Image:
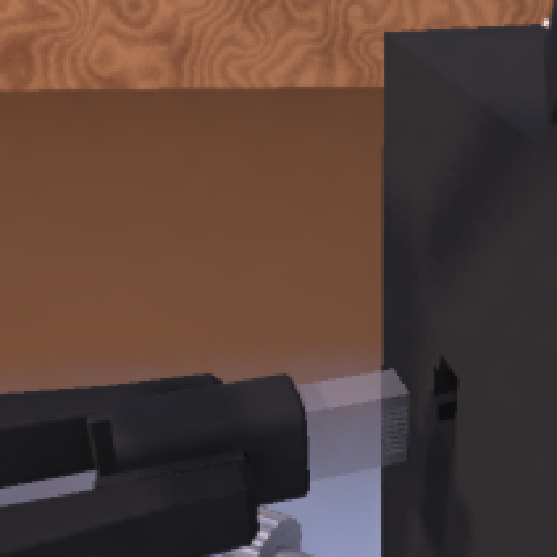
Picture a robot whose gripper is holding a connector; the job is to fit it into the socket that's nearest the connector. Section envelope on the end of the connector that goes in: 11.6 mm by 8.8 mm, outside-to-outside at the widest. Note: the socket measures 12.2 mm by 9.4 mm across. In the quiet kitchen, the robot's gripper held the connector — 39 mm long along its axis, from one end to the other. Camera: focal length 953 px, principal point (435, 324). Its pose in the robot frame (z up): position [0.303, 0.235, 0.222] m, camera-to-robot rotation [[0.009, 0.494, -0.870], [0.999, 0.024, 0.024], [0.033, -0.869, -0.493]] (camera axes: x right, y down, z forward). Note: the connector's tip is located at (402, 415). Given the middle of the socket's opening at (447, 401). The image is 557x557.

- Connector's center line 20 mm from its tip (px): (263, 441)
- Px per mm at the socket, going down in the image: 6.9
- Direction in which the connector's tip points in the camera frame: [0.94, -0.15, 0.32]
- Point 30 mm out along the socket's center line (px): (239, 439)
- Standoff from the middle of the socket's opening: 6.8 mm
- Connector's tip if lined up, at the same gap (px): (402, 409)
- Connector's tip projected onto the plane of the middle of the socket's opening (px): (447, 406)

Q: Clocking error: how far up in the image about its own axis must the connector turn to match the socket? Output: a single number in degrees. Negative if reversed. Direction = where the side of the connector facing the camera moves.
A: 0

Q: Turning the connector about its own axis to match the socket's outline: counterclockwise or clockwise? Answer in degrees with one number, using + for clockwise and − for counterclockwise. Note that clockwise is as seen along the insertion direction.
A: 0

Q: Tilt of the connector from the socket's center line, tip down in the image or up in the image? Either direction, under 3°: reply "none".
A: none

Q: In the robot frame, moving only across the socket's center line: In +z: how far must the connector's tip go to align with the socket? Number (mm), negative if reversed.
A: 0.9

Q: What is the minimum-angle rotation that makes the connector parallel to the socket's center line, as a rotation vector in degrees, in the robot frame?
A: [0, 0, 0]

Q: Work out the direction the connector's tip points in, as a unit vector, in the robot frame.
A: [-0.34, 0.94, 0.00]

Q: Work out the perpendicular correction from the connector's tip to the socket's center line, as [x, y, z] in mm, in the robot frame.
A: [0.0, 0.0, 0.9]
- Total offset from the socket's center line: 0.9 mm
